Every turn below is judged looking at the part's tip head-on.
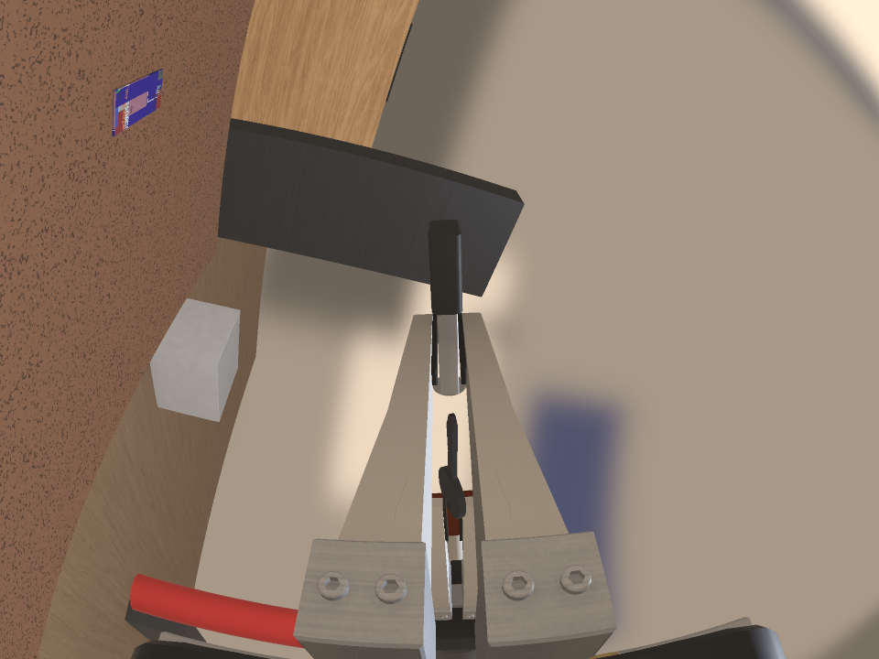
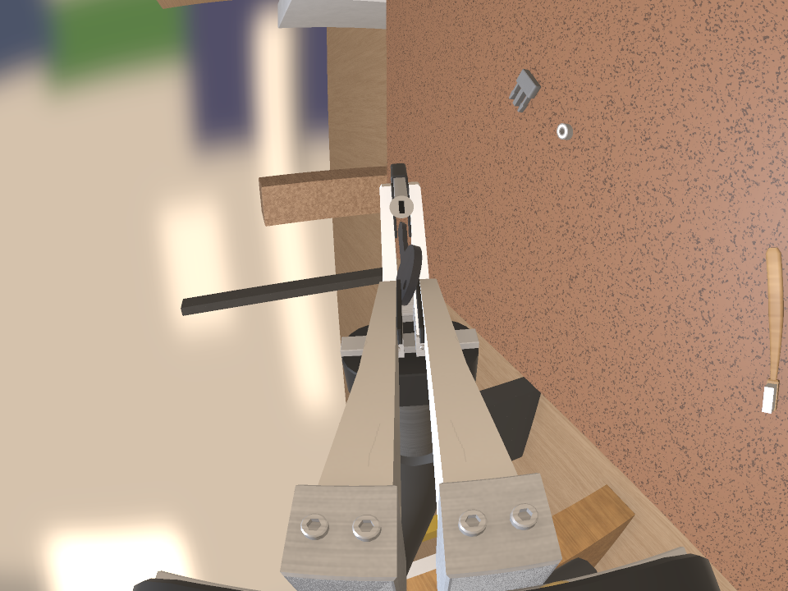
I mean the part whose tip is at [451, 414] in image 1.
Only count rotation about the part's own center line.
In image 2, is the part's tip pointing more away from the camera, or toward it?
Away
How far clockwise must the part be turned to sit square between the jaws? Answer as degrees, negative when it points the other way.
22
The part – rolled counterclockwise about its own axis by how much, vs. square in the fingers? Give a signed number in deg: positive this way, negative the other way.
22
